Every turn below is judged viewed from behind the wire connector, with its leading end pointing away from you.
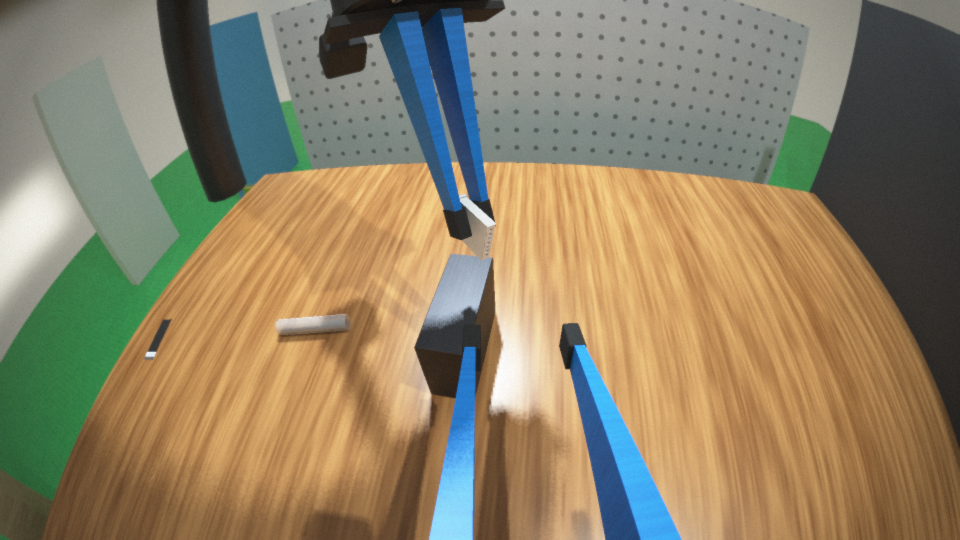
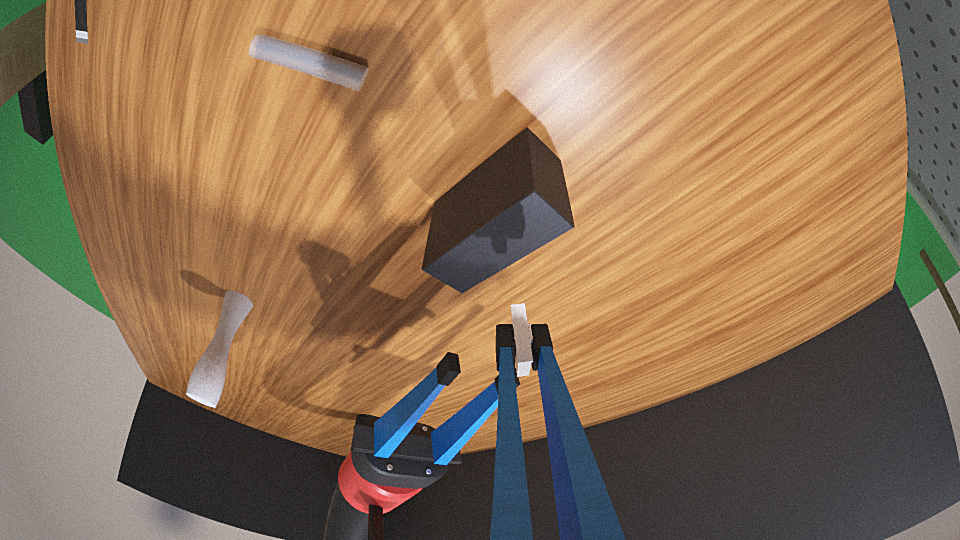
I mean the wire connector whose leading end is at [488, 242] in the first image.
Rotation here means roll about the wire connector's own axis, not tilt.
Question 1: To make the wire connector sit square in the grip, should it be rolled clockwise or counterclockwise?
Clockwise

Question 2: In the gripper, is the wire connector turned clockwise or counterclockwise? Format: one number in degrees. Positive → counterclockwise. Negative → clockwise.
5
